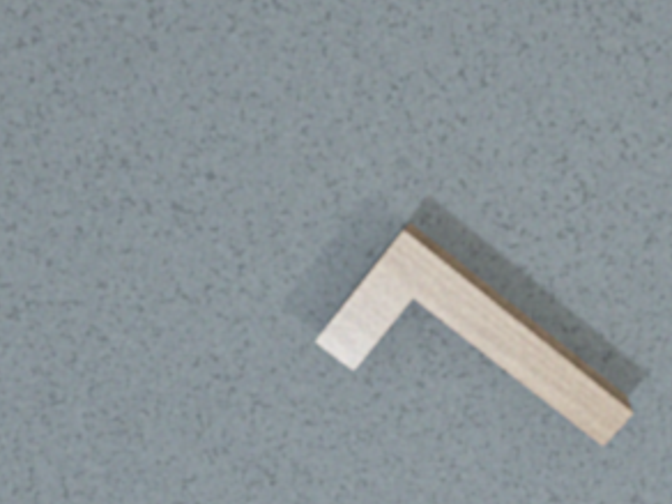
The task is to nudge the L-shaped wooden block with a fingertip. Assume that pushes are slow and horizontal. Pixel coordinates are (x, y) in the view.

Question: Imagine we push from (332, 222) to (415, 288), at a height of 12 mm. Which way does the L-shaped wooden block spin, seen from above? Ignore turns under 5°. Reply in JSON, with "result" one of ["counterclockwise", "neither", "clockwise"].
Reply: {"result": "neither"}
